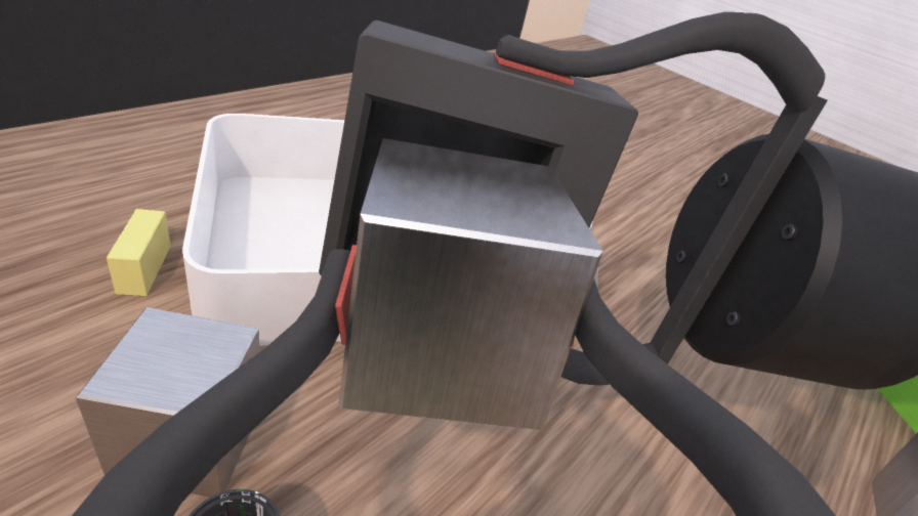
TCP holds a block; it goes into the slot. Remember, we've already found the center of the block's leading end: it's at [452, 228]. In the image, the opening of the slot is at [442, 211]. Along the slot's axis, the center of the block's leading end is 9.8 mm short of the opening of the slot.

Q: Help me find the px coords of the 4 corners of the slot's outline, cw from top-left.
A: [371, 102], [555, 150], [500, 301], [339, 266]

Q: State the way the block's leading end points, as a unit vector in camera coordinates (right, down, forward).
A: [-0.04, -0.45, 0.89]

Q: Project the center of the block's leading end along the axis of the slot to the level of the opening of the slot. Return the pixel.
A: [452, 213]

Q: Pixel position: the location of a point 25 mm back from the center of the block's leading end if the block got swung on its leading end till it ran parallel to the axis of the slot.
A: [454, 272]

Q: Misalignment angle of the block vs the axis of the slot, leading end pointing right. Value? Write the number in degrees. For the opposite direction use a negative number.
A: -1

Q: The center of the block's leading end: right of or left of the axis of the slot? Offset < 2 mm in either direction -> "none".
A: right

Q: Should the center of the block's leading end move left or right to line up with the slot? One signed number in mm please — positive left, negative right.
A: 3.1

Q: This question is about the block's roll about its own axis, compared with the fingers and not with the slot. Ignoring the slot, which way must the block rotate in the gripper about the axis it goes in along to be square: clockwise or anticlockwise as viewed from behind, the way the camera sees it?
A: anticlockwise

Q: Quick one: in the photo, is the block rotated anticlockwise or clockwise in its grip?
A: It's rotated clockwise in its grip.

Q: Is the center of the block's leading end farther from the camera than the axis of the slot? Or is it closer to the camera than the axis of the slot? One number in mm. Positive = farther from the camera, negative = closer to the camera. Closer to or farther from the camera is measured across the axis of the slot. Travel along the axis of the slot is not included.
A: 0.8

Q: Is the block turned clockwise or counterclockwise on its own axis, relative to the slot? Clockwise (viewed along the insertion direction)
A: counterclockwise

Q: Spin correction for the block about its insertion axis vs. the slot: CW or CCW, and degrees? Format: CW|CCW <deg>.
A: CW 5

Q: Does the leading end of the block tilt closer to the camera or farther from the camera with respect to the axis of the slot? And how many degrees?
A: 3° farther
